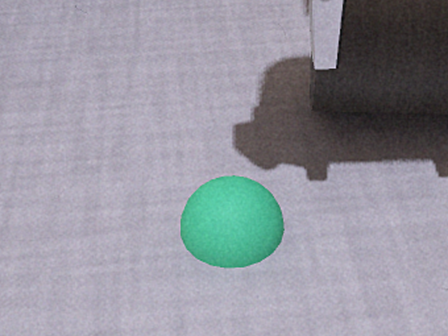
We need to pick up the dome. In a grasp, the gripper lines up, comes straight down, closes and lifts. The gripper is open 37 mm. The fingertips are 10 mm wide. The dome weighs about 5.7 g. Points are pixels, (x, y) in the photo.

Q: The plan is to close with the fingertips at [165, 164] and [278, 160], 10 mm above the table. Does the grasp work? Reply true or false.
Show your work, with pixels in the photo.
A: Way in: clear.
Between the pads: nothing. They close 2 mm to the side of it.
Answer: false
